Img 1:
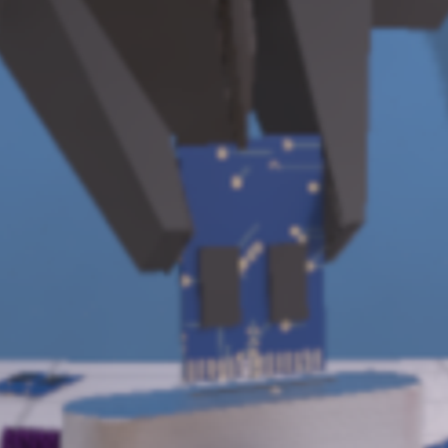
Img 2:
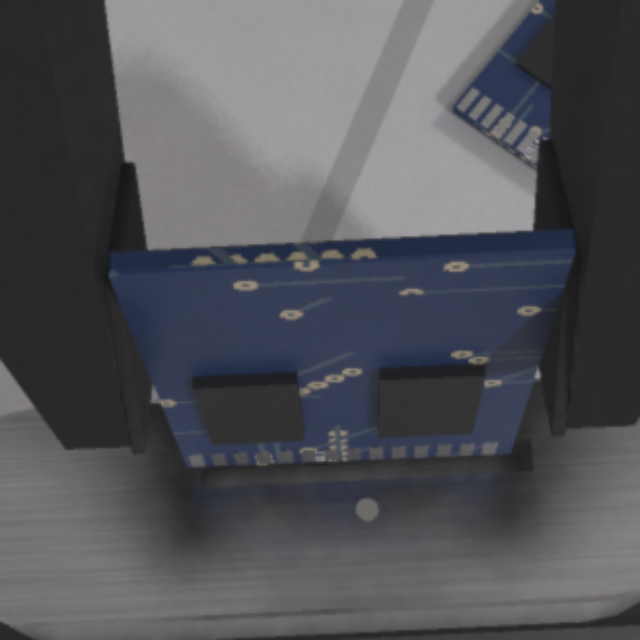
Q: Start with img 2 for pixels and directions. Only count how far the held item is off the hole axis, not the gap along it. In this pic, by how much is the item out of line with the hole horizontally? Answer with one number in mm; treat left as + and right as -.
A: +2 mm
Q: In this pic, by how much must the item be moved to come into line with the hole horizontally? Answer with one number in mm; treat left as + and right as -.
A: -2 mm
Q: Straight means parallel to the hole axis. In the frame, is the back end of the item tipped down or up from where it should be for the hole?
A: up
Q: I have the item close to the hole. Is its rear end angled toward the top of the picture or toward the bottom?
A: Top
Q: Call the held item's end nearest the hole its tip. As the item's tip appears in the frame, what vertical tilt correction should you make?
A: Tip tilted up
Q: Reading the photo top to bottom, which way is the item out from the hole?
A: Toward the top
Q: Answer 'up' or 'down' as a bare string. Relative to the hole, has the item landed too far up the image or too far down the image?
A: up
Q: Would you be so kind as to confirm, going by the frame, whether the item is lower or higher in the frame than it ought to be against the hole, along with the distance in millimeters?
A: Higher, 1 mm
